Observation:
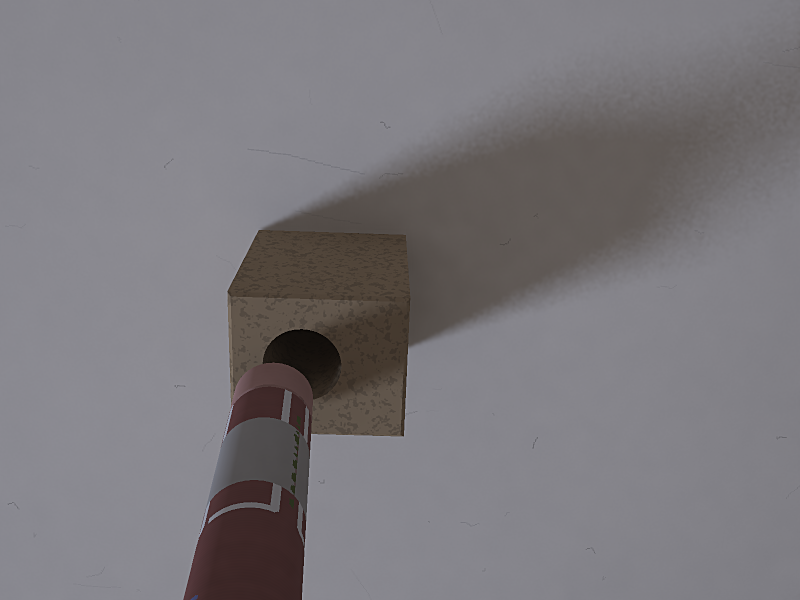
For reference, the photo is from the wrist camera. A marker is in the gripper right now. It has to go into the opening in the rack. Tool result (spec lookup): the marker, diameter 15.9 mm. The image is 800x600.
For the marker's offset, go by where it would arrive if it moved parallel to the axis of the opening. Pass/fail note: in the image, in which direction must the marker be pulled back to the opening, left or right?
Right

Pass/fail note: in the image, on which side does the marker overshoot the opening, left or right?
Left

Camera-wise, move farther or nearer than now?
Nearer

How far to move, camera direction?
6 mm toward the camera.
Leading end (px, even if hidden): (274, 396)
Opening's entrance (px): (302, 365)
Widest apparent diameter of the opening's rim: 79 px
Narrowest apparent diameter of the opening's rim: 71 px
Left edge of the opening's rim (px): (263, 356)
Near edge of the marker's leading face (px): (281, 366)
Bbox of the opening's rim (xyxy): [262, 329, 341, 400]
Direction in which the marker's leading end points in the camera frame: [-0.07, -0.35, 0.93]

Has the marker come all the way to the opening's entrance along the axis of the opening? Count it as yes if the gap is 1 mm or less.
No
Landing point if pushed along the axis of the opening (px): (277, 384)
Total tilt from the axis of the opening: 3°
